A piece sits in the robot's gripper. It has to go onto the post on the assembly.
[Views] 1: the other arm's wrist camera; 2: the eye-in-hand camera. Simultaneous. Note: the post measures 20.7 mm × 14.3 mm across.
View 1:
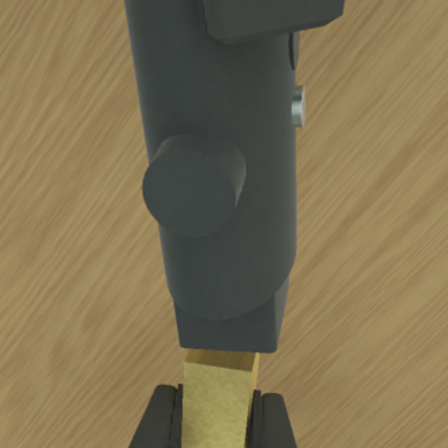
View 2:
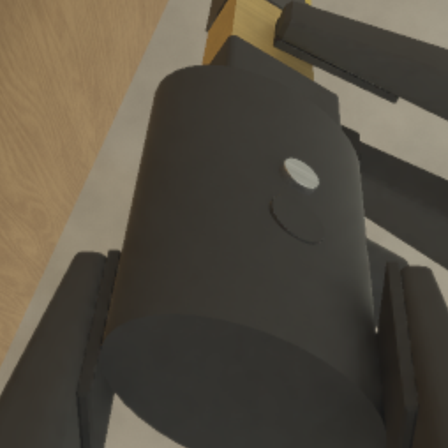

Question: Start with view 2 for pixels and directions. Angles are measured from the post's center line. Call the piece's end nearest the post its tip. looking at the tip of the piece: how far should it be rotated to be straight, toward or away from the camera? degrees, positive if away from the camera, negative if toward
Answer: +8.1°

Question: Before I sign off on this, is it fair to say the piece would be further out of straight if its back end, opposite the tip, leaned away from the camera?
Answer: Yes

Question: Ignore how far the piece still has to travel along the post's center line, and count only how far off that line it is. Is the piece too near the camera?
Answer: Yes

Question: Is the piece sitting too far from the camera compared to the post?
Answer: No

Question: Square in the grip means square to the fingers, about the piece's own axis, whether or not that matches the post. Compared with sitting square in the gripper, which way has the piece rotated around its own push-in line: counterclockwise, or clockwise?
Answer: It has rotated clockwise, by 30.7 degrees.

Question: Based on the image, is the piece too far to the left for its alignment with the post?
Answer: No

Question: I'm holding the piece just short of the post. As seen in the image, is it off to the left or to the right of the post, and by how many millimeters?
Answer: To the right, 1.2 mm
